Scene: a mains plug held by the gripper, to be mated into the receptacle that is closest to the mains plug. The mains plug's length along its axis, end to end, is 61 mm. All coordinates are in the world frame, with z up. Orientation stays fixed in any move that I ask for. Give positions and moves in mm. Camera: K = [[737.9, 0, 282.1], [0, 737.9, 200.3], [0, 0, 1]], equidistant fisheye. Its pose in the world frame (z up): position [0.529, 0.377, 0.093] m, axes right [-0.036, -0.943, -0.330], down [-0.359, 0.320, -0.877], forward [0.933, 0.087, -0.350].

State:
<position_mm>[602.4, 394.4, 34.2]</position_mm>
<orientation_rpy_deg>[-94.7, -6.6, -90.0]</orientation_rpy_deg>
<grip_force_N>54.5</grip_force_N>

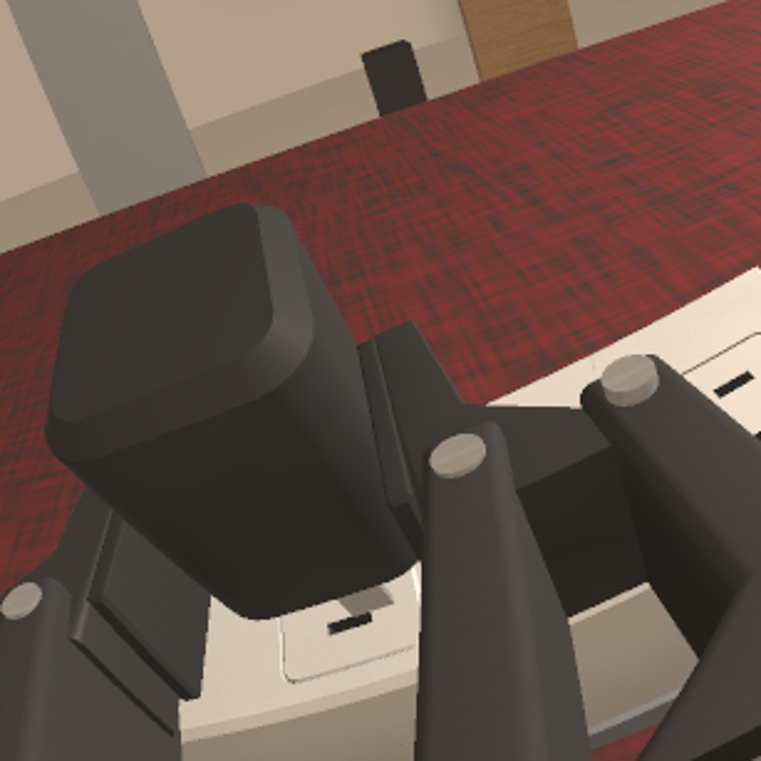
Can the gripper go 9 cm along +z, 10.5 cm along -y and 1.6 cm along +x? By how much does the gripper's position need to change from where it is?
[16.0, -105.0, 90.0]
